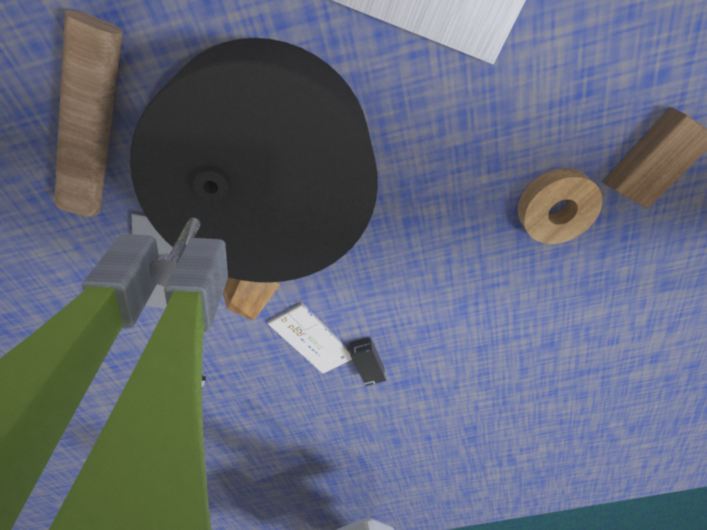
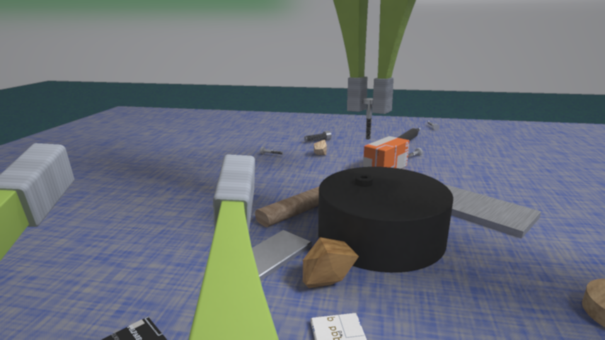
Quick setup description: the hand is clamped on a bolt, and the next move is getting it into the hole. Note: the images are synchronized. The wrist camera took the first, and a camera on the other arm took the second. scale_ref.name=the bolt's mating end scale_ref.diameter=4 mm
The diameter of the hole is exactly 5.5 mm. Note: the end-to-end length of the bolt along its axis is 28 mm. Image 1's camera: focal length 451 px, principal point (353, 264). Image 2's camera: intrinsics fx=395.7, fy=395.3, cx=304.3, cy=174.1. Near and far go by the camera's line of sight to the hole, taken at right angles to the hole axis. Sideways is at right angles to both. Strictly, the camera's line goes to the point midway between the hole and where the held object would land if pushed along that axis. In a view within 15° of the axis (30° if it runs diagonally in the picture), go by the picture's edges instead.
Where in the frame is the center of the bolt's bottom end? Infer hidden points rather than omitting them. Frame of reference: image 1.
(194, 222)

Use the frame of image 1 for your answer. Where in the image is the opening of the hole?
(210, 187)

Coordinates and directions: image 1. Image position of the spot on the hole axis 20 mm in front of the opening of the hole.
(199, 214)

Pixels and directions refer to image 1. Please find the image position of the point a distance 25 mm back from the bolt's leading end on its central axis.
(170, 266)

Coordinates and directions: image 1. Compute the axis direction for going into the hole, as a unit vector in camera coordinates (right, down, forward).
[-0.06, -0.60, 0.80]

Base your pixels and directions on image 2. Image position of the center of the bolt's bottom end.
(368, 139)

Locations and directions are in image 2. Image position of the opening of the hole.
(364, 177)

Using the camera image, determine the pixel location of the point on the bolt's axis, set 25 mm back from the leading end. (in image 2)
(369, 104)

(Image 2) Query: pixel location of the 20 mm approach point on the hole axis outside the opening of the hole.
(365, 151)

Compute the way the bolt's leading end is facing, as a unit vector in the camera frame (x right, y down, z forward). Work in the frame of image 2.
[0.01, 0.95, 0.32]

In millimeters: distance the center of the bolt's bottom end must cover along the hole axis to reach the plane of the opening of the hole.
29 mm

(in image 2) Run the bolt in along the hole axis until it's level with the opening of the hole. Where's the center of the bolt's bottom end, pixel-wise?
(365, 176)

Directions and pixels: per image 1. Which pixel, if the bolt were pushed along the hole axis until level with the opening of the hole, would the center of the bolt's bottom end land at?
(211, 182)

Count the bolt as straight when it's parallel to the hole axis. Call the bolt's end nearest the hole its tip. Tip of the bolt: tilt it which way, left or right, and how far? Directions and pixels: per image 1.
3° to the left

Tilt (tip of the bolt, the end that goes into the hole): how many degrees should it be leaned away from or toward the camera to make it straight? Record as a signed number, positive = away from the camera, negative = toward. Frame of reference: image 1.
-2°

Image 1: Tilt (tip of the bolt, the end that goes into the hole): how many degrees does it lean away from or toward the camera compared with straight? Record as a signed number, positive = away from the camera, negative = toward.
2°

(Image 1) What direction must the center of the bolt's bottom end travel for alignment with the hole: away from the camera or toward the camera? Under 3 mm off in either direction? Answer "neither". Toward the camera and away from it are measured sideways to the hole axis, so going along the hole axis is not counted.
neither

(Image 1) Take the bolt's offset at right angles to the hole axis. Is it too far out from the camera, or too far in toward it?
Too far in toward the camera, 2 mm.

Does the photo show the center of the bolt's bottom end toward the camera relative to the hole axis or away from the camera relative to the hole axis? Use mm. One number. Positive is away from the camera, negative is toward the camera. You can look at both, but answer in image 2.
2
